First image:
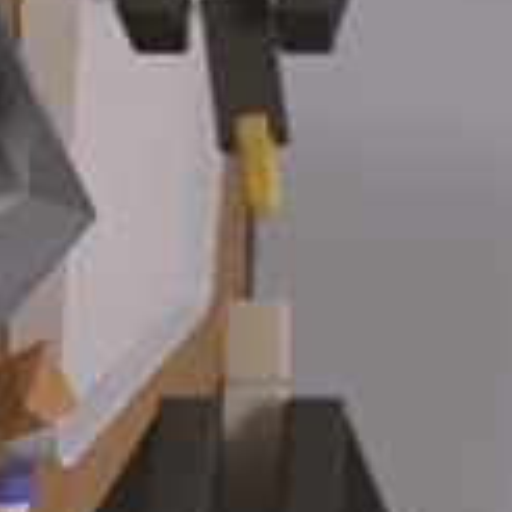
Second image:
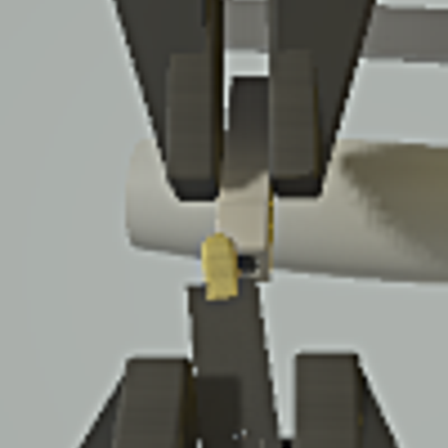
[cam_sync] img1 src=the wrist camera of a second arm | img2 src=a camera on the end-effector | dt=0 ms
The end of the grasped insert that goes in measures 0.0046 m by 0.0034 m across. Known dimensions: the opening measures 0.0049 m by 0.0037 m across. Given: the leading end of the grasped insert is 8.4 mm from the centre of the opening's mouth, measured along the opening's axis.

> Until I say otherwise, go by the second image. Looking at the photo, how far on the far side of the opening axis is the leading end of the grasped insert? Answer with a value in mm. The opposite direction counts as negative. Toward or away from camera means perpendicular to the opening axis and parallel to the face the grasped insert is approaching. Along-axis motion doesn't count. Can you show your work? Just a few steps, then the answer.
The second image: tip at (217, 238), opening at (241, 266)
The first image: tip at (263, 214), opening at (256, 305)
Let g be the gap along the axis, d the offset away from the second image's camera, and s the offset to the right in the second image
s ≈ -3.7 mm
In the second image it looks -3.4 mm out along the axis: 0.68 g + 0.73 d + 0.01 s = -3.4
In the first image it looks 11.0 mm out along the axis: 0.98 g - 0.21 d - 0.05 s = 11.0
Solving: g = 8.4 mm, d = -12.4 mm
Final answer: -12.4
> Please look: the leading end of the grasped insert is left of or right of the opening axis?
Left
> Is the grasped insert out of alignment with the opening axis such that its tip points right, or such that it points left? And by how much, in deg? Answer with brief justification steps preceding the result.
Tip at (217, 238)
30 mm back along its center line: (238, 420)
If it were straight, that would be at (200, 413)
The difference has a component of 39.0 px right
At about 8.81 px/mm, that's 39.0 / 8.81 = 4.4 mm
Its back end leans asin(4.4 / 30) = 8° that way, so its tip points left
Final answer: 8° left
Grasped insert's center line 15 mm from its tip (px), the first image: (248, 101)
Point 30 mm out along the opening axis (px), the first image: (259, 89)
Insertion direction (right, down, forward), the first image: [0.01, 0.98, -0.22]
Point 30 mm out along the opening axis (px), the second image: (230, 427)
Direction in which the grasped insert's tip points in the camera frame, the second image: [-0.16, -0.71, 0.68]
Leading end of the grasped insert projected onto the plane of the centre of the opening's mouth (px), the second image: (221, 198)
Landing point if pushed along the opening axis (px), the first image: (262, 281)
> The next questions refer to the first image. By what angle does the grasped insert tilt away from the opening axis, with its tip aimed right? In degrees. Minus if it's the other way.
8
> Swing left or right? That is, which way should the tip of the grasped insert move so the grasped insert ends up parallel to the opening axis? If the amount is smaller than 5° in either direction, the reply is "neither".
Left
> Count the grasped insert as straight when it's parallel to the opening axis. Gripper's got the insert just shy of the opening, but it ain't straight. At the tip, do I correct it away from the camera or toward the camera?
Away
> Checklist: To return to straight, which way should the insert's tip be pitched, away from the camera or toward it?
The tip should be pitched 4° away from the camera.
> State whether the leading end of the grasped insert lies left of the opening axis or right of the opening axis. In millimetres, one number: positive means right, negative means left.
0.7
